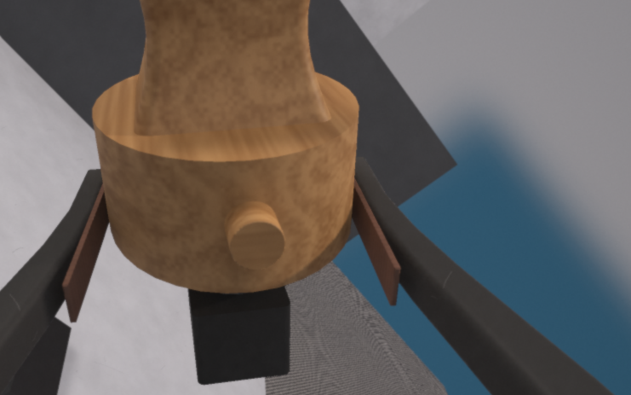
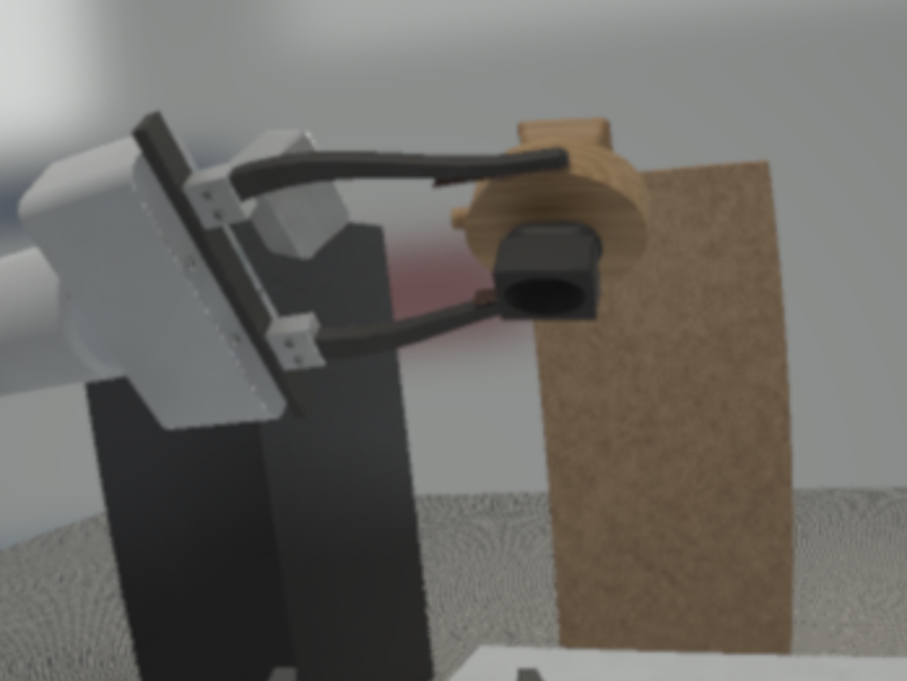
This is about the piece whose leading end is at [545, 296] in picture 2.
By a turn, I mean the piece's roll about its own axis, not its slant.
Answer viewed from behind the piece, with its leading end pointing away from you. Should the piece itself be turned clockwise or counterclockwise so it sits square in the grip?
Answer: clockwise
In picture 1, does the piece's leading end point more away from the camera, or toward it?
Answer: away
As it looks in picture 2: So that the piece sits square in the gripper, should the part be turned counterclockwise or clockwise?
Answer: counterclockwise
